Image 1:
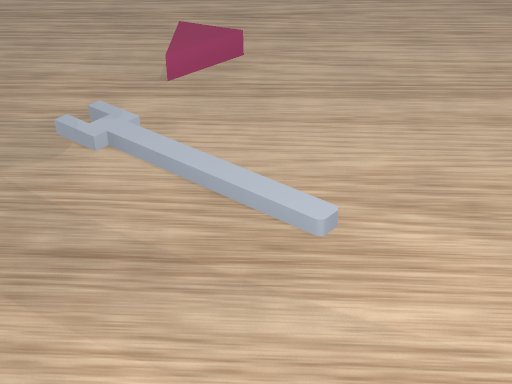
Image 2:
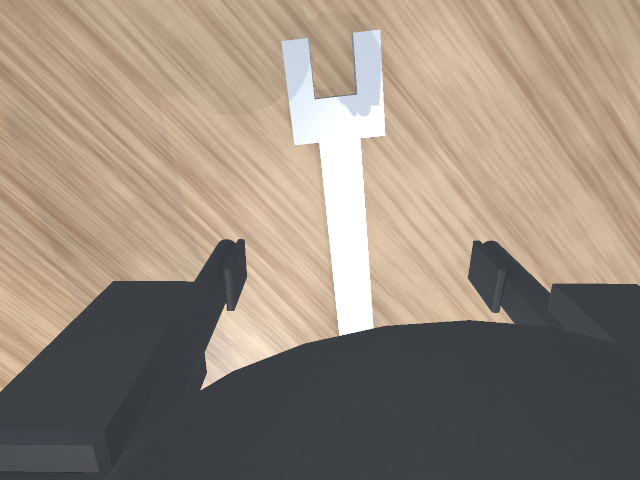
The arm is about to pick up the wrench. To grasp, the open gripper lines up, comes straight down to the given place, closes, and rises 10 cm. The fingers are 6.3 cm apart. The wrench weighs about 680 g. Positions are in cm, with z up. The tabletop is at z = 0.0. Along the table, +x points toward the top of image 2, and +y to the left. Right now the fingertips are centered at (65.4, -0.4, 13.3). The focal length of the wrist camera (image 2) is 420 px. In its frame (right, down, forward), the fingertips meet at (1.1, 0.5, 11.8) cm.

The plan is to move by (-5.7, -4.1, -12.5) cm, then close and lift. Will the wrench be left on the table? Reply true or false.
true

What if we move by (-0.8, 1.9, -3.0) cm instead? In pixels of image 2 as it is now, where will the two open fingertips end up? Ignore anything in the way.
(210, 243) and (387, 244)

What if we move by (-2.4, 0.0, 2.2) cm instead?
(237, 378) and (485, 380)
